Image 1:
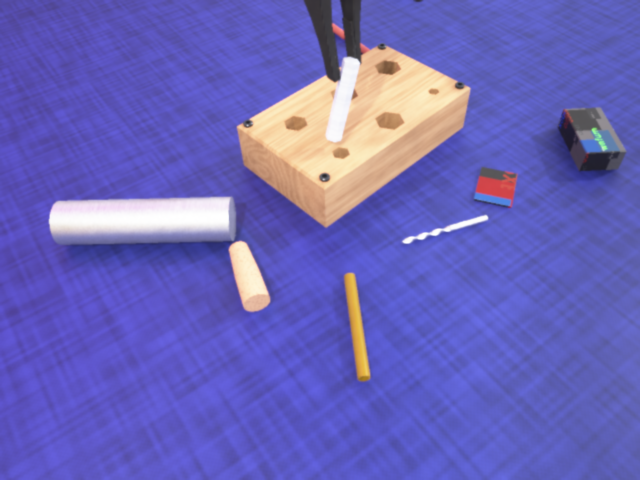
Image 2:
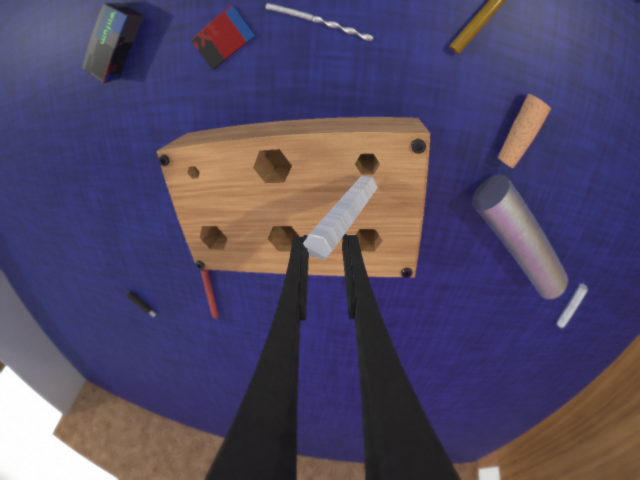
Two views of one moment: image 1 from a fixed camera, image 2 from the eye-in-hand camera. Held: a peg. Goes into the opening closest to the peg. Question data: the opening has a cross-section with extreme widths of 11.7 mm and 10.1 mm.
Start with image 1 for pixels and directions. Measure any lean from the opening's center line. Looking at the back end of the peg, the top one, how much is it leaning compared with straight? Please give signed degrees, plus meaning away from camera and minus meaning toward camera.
+11.5°

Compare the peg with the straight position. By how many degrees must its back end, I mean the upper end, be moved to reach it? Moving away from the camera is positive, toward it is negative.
-11.5°

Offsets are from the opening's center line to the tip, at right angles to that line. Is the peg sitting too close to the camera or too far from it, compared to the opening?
Too far

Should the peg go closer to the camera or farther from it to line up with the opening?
Closer

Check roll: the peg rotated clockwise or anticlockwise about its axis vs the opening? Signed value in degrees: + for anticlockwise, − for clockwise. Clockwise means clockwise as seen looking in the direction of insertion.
-2.7

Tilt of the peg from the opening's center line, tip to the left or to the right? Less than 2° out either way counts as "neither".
Left

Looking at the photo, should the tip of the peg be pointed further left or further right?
It should be pointed further right.

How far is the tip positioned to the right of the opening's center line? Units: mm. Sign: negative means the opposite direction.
-4.8

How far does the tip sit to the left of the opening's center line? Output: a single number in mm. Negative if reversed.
+4.8
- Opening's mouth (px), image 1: (341, 153)
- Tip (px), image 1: (333, 138)
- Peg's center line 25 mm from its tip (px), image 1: (341, 101)
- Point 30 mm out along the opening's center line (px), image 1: (340, 113)
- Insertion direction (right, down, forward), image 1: [0.03, 0.66, 0.75]
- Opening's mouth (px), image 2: (367, 164)
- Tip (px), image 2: (367, 185)
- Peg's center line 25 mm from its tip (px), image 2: (346, 210)
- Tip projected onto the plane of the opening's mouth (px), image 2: (367, 178)
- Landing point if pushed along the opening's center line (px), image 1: (333, 147)

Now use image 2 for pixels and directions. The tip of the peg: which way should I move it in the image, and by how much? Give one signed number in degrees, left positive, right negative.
17.4°

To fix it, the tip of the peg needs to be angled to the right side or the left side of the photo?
It needs to be angled to the left side.
